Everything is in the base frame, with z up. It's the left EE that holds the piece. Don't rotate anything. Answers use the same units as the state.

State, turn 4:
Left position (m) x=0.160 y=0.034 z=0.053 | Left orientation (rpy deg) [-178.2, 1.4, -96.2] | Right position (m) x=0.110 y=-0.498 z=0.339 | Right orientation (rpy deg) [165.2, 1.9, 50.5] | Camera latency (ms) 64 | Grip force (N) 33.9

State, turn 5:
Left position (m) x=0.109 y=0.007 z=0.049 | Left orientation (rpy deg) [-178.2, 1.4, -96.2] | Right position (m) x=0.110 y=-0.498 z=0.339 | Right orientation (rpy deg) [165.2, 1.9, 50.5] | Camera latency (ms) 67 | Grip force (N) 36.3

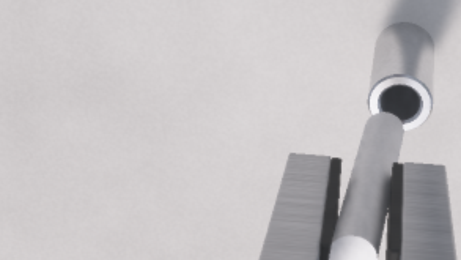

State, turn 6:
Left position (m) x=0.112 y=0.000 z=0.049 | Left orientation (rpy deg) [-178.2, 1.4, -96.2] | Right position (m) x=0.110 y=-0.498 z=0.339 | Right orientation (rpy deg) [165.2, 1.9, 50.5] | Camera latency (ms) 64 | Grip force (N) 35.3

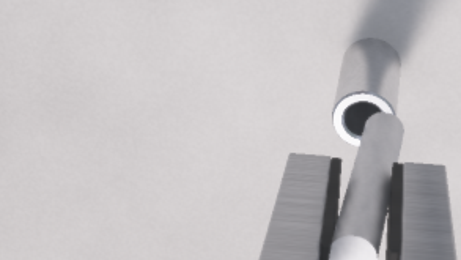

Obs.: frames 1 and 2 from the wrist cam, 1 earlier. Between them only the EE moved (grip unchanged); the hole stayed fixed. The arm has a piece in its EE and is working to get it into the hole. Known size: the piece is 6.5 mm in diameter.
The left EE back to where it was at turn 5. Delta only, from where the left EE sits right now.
x=-0.003 y=0.007 z=0.000
